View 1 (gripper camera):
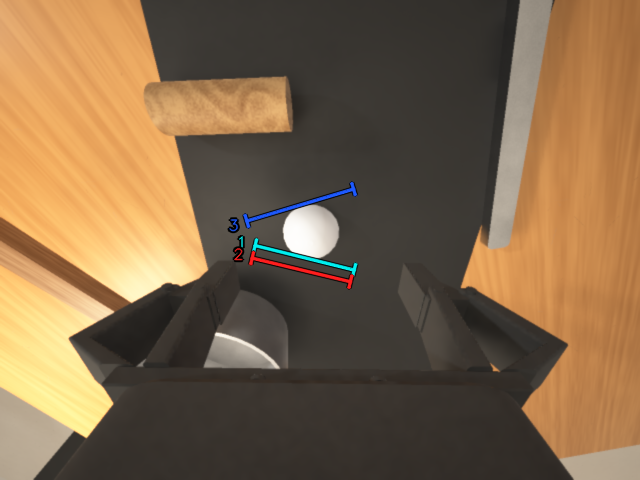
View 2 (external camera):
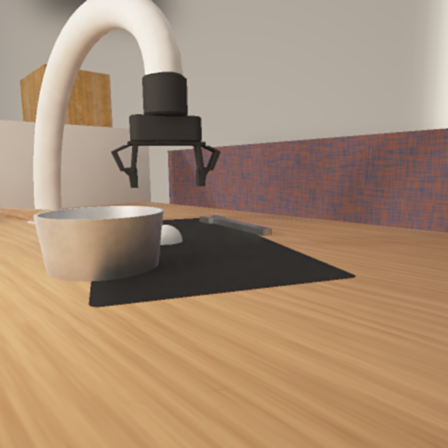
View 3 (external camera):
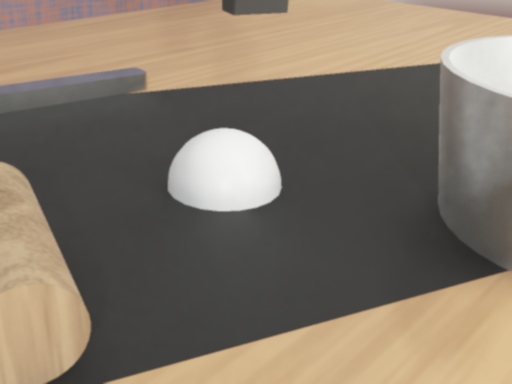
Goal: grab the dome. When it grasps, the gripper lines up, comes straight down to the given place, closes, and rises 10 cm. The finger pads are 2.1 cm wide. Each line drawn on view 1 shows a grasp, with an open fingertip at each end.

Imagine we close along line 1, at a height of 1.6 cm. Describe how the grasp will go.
It slips out of the fingers as they lift.
